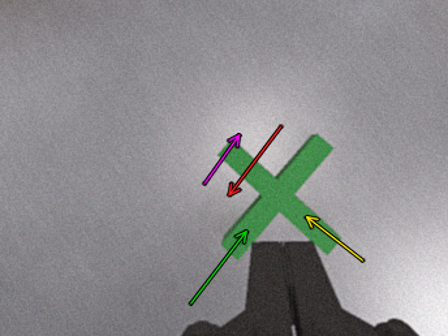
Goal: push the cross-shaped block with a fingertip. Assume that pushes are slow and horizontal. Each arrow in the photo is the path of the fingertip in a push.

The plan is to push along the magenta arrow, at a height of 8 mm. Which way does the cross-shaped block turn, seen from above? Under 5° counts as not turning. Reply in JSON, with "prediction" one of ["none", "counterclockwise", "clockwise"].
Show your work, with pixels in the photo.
The push goes from [204, 183] to [239, 135].
In the photo, it goes mostly up.
The center of mass is at [277, 193].
The push's line passes left of the center of mass.
Pushing up, left of the center of mass, turns it clockwise.
Answer: {"prediction": "clockwise"}
